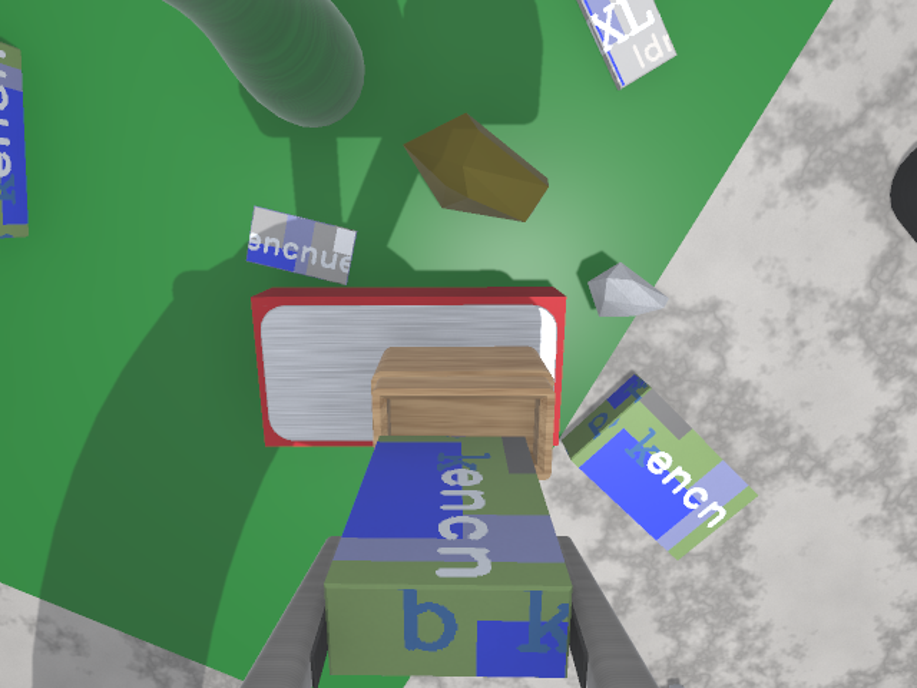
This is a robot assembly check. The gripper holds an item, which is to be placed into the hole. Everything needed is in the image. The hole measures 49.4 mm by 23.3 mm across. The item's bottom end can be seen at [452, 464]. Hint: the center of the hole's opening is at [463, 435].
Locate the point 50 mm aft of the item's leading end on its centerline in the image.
[449, 558]

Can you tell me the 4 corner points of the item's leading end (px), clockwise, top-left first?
[381, 436], [522, 437], [521, 492], [383, 491]

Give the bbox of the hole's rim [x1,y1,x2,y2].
[386, 401, 541, 468]

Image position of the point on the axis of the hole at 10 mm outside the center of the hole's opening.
[464, 448]

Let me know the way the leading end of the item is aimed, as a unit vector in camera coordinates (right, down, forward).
[0.02, -0.22, 0.97]

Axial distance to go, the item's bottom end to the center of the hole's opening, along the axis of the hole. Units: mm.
2 mm

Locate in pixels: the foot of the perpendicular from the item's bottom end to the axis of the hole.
[463, 438]

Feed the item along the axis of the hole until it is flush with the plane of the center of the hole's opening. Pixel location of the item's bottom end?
[451, 461]

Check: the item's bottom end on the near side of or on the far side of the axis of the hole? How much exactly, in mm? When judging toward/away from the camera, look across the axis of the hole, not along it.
Far side, 9 mm

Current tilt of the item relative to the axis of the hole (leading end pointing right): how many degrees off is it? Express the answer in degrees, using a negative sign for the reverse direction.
1

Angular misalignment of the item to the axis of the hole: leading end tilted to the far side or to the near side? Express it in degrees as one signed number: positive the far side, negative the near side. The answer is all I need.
2
